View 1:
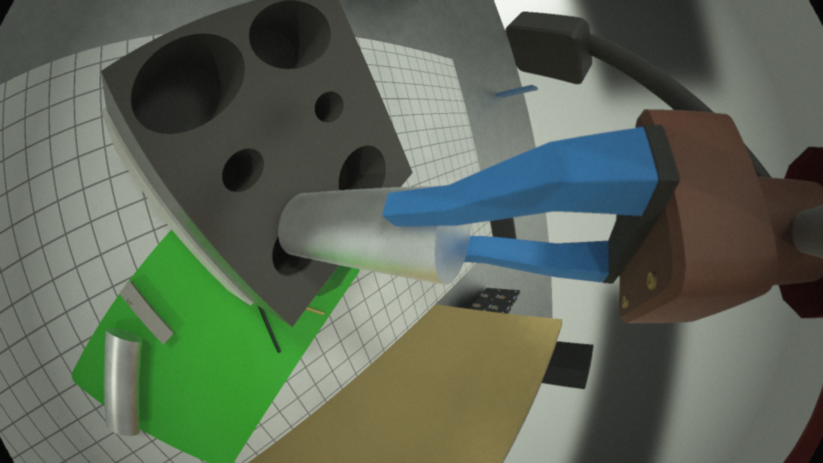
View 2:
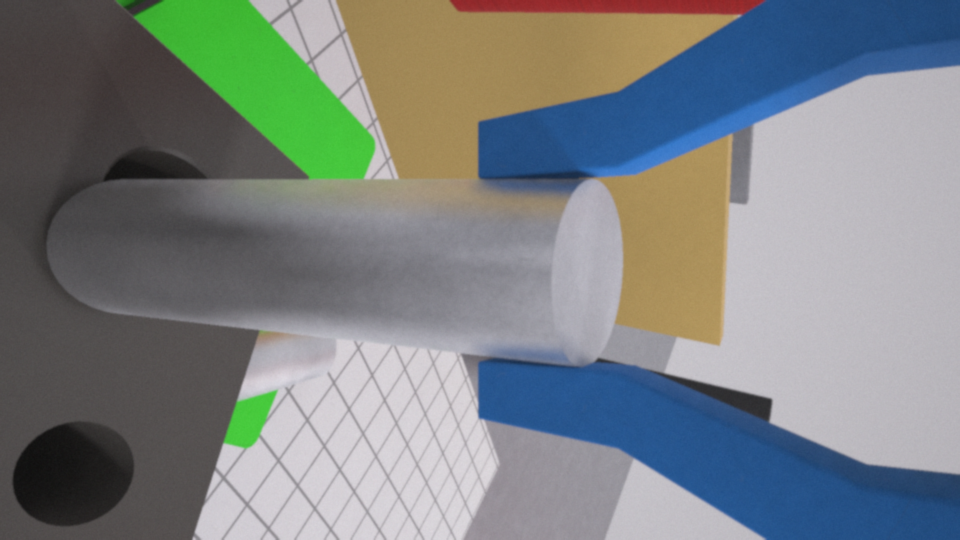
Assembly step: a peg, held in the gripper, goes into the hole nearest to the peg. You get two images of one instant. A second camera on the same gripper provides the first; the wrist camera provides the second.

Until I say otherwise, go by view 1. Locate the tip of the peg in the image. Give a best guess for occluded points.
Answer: x=300, y=223

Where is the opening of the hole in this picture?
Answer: x=298, y=246

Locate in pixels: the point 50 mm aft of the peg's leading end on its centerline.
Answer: x=353, y=227

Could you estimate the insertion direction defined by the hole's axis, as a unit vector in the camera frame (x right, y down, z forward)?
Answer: [-0.82, -0.08, 0.56]

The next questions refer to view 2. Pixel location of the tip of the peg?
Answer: x=135, y=247

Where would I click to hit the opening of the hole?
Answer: x=176, y=221

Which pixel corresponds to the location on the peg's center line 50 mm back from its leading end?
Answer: x=310, y=257

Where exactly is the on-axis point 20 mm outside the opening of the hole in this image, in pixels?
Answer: x=238, y=222

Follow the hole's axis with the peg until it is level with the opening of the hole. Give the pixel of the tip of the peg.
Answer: x=127, y=246

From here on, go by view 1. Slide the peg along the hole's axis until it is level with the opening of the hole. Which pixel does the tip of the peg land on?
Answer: x=298, y=223

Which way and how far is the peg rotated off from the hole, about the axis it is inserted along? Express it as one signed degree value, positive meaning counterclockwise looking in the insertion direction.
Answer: +23°

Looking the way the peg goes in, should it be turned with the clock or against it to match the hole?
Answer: With it

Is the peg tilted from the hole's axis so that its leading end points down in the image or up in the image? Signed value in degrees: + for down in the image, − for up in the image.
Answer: +1

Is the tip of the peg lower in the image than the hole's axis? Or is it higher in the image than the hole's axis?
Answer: higher

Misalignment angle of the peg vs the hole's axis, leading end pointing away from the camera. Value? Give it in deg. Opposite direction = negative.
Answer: 0

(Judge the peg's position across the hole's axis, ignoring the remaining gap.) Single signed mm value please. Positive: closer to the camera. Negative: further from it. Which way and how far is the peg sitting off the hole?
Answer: 3

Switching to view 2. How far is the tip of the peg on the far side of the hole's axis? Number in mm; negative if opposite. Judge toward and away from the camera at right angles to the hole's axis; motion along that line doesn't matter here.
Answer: -14

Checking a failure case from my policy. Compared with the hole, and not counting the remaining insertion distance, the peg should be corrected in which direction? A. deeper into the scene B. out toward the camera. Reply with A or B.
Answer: A
